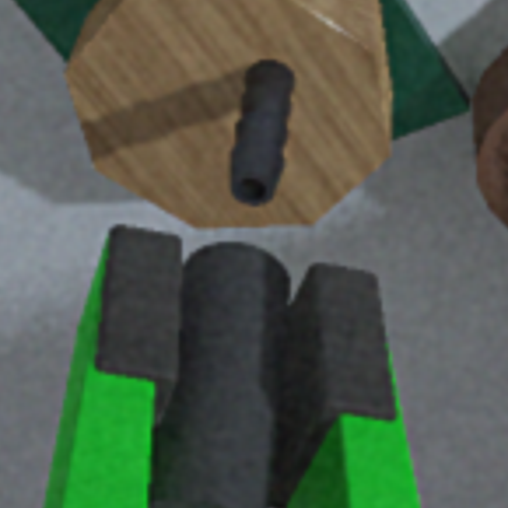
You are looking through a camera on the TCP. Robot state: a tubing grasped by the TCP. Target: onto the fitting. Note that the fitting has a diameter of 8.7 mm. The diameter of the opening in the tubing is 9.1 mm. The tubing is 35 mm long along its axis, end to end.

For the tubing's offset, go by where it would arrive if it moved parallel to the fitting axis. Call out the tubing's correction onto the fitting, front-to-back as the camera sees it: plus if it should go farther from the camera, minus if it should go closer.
+1.9 mm
